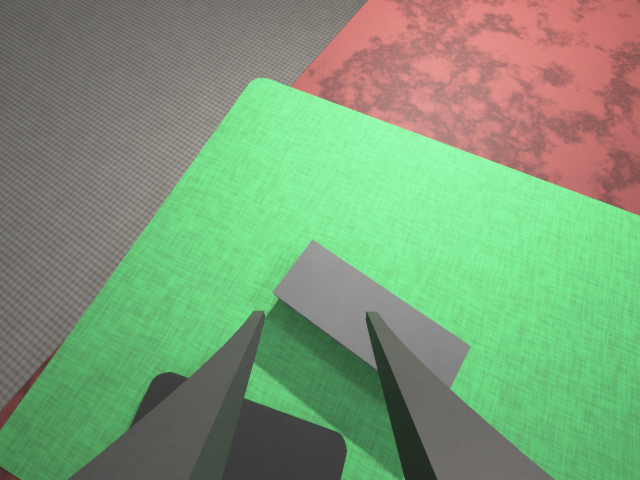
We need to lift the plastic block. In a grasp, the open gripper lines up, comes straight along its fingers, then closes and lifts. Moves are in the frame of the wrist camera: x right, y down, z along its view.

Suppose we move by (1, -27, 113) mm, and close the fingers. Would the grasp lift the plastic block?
No.

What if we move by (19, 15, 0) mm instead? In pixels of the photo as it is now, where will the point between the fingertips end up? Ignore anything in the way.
(361, 351)

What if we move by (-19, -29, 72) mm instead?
(289, 243)
